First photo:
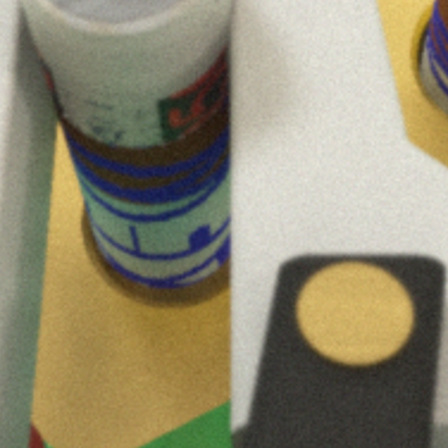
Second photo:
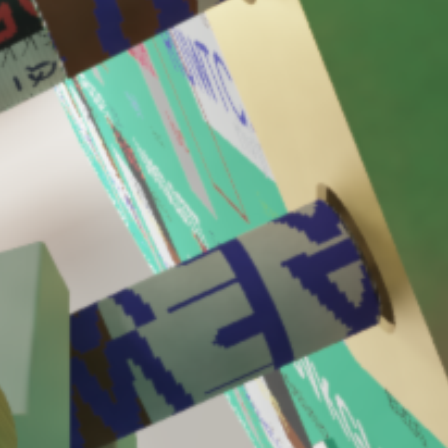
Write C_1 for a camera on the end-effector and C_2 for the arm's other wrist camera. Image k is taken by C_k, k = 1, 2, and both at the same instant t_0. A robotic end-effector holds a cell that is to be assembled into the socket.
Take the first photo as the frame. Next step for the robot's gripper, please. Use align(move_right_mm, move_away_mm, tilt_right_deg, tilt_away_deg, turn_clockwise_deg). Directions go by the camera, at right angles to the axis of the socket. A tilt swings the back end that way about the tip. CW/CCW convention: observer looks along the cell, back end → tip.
align(0.2, -0.3, 0, 0, 0)
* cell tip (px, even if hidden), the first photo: (166, 216)
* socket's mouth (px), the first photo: (170, 220)
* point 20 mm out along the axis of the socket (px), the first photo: (152, 119)
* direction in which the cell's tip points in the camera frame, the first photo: [0.09, 0.45, 0.89]
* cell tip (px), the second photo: (351, 259)
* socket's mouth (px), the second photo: (354, 258)
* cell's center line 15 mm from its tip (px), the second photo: (168, 342)
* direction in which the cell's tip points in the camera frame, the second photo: [0.90, -0.42, -0.14]
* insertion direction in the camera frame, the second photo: [0.90, -0.42, -0.14]
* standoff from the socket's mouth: 0.2 mm
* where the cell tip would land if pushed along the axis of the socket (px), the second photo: (353, 258)
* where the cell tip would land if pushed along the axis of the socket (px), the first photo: (167, 217)
